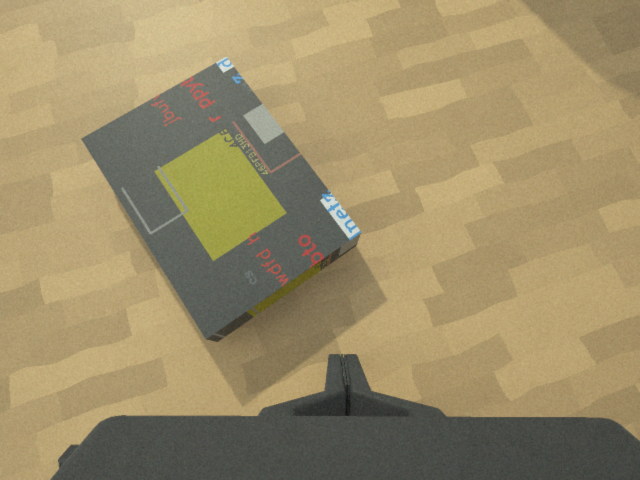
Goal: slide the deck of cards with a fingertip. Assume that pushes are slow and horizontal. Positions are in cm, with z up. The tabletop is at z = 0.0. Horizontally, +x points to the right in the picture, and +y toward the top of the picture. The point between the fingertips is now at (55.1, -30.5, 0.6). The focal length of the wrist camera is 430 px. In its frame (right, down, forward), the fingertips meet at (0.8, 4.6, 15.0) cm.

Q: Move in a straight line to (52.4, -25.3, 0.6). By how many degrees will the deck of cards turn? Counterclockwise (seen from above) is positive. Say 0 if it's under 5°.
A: 8
